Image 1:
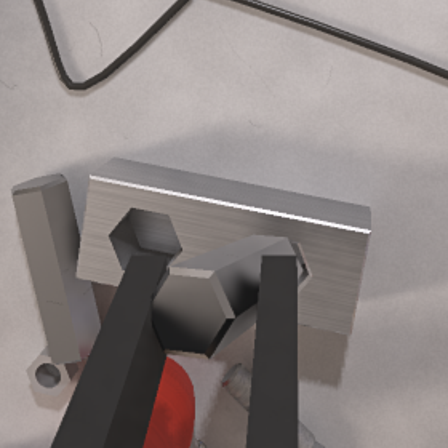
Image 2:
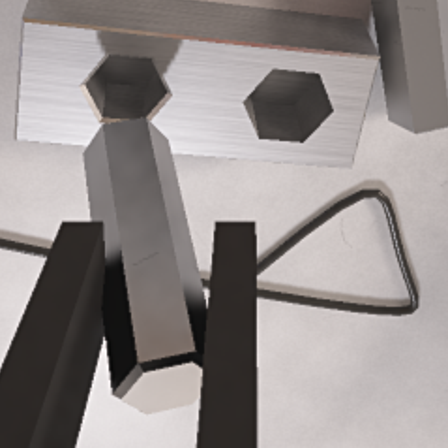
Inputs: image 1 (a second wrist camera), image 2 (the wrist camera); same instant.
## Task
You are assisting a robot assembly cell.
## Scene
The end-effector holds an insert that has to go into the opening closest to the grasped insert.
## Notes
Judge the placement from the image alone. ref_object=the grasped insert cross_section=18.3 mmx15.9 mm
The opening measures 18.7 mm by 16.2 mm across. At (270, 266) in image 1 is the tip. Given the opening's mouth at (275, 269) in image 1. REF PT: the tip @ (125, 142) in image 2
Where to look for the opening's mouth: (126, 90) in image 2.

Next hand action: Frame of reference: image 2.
Swing the insert's tail end 11° left and 13° toward the camera, pivoting on its tip. Roll it 9° clockwise, as seen from its tail end. Move the insert 0.8 mm left and 5.8 mm toward the camera. Then push it straight in.
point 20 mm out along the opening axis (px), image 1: (265, 302)
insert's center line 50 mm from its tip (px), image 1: (196, 308)
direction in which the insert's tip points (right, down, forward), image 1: [0.25, 0.12, 0.96]
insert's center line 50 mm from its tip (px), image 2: (164, 361)
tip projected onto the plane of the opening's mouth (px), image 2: (127, 113)
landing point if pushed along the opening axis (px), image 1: (275, 249)
